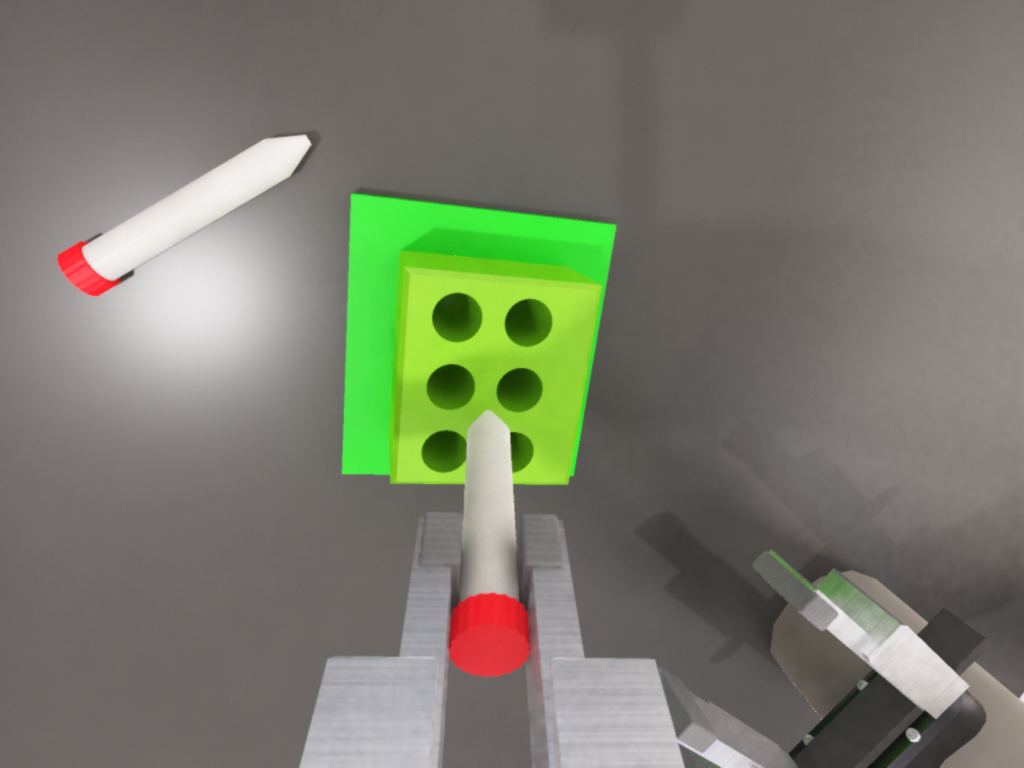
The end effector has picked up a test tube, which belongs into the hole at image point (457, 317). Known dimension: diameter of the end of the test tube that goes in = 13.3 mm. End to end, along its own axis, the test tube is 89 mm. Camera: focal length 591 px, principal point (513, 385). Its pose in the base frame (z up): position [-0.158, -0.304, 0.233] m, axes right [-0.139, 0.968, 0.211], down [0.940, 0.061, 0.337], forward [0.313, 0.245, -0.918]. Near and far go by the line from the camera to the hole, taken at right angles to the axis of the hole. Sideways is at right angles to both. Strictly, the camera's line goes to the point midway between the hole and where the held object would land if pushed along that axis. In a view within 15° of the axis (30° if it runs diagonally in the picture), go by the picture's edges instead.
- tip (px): (488, 414)
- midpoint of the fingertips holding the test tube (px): (489, 553)
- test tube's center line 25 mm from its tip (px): (488, 459)
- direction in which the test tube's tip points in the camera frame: [-0.04, -0.50, 0.87]
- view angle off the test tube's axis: 33°
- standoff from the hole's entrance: 3 mm
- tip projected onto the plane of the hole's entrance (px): (486, 410)
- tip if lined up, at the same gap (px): (458, 320)
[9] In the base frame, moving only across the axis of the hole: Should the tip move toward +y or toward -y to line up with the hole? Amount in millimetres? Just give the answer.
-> -y, 13 mm
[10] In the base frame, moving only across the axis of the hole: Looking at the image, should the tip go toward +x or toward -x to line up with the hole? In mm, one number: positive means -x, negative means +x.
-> 31
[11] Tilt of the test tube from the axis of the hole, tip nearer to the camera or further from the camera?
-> nearer
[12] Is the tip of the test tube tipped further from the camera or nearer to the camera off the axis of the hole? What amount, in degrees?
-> nearer, 5°
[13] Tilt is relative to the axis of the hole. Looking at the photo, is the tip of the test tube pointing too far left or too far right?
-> It's pointing too far right.
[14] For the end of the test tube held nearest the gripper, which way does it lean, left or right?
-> left
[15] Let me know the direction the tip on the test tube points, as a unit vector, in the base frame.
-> [-0.19, 0.14, -0.97]
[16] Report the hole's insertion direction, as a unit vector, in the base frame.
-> [0.00, 0.00, -1.00]
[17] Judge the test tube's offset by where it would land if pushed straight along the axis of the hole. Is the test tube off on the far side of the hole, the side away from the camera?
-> Yes
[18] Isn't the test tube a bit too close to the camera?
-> No
